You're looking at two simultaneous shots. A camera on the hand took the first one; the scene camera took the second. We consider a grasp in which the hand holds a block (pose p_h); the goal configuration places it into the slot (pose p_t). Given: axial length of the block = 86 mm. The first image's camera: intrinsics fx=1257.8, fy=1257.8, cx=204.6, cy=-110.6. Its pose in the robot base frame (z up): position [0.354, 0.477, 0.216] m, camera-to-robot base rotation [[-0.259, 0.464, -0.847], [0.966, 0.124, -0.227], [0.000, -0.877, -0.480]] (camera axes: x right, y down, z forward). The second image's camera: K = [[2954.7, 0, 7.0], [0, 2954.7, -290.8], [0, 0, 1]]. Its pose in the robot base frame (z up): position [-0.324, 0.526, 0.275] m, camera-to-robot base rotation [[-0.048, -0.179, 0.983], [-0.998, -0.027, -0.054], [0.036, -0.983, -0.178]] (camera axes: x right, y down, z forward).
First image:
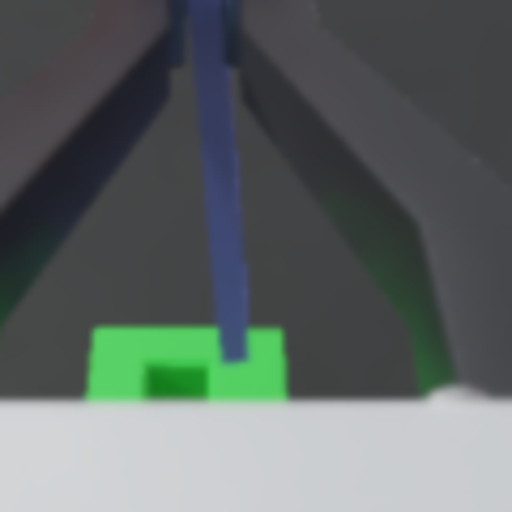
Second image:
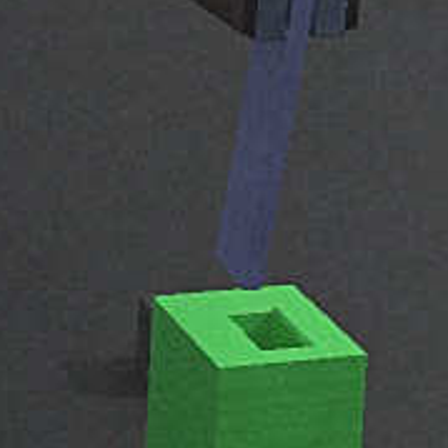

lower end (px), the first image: [234, 332]
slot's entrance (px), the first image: [176, 414]
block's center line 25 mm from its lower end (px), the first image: [222, 194]
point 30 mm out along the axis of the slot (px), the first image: [174, 271]
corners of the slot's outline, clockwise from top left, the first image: [147, 362], [208, 362], [208, 470], [141, 470]
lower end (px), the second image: [237, 273]
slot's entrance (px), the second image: [268, 327]
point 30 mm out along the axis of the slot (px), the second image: [276, 183]
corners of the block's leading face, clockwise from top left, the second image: [217, 258], [233, 257], [258, 289], [242, 290]
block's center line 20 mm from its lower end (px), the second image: [254, 180]
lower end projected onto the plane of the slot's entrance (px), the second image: [234, 339]
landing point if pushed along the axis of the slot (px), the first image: [233, 393]

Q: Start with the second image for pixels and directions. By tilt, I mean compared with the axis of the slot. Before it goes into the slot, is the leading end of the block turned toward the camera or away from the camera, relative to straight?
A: away

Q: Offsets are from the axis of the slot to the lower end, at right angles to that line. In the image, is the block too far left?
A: Yes

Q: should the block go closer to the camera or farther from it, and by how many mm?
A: farther from the camera, 7 mm

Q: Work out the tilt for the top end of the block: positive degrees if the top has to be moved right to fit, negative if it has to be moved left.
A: -6.7°

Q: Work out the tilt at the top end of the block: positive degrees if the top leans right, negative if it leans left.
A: +6.7°

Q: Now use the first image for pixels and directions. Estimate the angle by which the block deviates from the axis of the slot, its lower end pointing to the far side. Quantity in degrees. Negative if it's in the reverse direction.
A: -7.0
